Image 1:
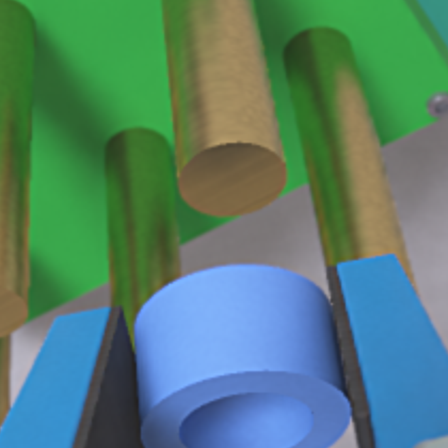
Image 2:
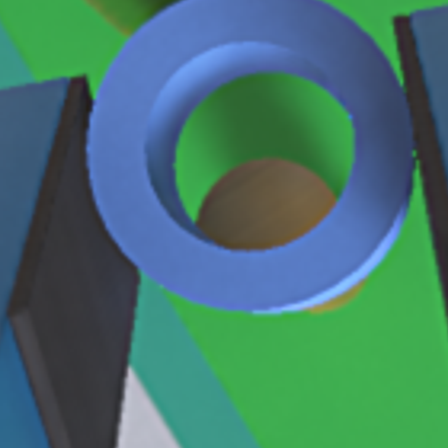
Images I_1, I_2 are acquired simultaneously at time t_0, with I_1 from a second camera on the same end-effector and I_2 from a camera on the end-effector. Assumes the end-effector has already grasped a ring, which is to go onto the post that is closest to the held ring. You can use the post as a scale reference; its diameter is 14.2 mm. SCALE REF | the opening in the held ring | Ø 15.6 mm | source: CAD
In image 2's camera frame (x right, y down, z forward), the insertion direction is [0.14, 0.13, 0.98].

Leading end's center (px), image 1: (233, 325)
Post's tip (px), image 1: (233, 180)
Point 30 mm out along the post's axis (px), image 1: (260, 376)
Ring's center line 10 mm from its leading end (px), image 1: (242, 395)
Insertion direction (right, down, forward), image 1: [-0.08, -0.82, 0.57]
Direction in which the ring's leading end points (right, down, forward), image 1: [-0.08, -0.82, 0.57]
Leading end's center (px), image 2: (268, 164)
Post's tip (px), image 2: (268, 233)
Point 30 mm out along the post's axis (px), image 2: (228, 212)
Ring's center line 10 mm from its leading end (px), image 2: (255, 152)
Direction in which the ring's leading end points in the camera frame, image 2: [0.14, 0.13, 0.98]
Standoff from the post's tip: 19.5 mm
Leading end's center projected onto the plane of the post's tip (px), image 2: (289, 184)
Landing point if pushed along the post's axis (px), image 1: (218, 205)
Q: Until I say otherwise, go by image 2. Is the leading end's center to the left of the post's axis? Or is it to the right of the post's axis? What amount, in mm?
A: 2.0 mm right
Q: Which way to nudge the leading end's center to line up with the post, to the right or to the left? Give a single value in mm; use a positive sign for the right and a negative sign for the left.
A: -2.0
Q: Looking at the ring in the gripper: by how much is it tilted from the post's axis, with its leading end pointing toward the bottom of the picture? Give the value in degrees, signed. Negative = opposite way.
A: 0
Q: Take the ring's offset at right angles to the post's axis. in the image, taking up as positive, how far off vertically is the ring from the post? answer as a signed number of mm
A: +4.6 mm
